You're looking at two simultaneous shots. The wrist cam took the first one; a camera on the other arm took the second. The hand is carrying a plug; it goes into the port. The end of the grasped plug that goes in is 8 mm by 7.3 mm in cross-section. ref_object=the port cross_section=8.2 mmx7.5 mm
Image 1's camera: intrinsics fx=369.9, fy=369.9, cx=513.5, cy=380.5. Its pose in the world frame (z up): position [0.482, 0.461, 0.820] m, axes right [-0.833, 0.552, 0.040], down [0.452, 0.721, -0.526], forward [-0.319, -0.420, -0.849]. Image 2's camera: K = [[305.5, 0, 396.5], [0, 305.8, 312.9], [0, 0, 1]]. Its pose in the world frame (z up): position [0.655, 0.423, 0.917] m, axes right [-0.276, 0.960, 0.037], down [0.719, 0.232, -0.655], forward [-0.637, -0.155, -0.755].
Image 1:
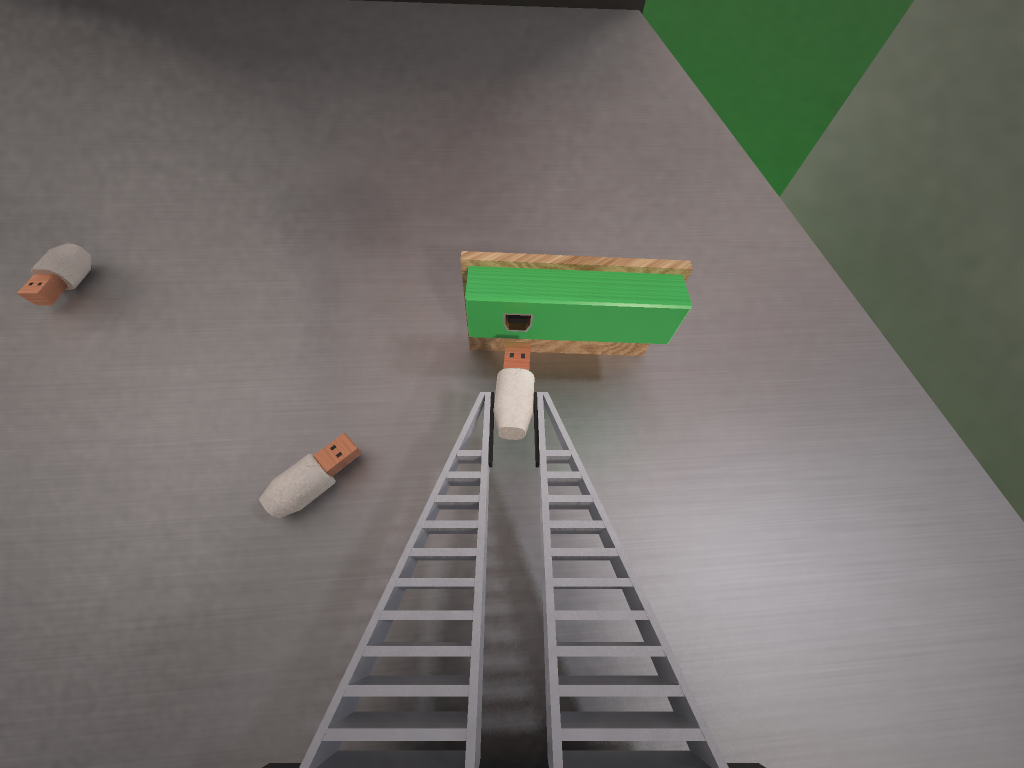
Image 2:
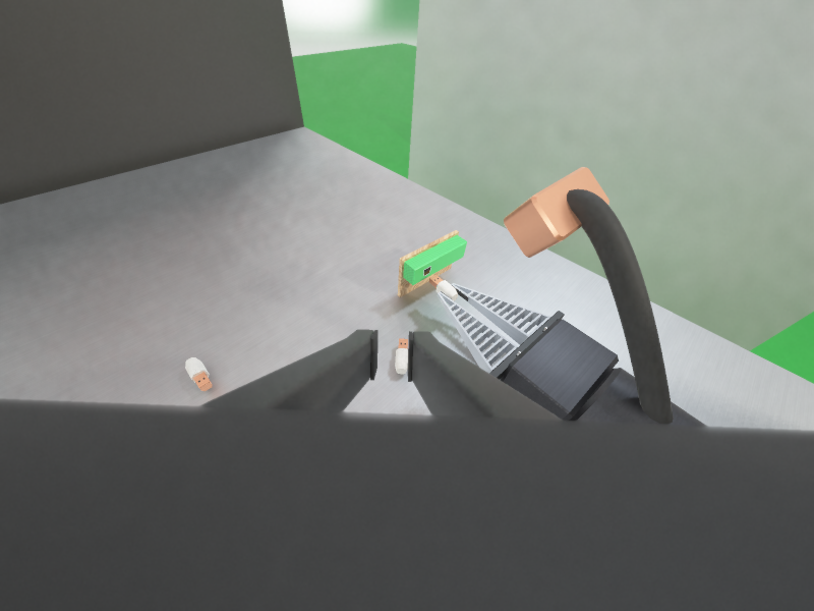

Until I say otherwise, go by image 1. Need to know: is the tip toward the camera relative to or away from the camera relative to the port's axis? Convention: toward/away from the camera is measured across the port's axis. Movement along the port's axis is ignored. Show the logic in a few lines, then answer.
Image 1: tip at [518, 348], port at [517, 322]
Image 2: tip at [432, 278], port at [427, 271]
Let g be the gap along the axis, d the offset away from image 1's camera, and s the offset to the right in image 1
s ≈ 0.3 mm
In image 1 it looks 8.3 mm out along the axis: 0.76 g + 0.65 d = 8.3
In image 2 it looks 2.6 mm across the axis (down is positive): 0.63 d - 0.78 s = 2.6
Solving: g = 7.1 mm, d = 4.5 mm
=> away
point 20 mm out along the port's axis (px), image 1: [517, 373]
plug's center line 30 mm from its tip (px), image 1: [511, 431]
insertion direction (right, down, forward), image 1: [0.01, -0.85, 0.53]
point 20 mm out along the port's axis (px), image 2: [442, 282]
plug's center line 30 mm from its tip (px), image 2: [454, 297]
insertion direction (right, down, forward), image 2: [-0.64, -0.60, 0.49]
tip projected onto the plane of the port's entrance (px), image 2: [427, 274]
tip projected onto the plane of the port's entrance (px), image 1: [518, 331]
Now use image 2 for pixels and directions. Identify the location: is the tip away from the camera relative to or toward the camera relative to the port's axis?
away
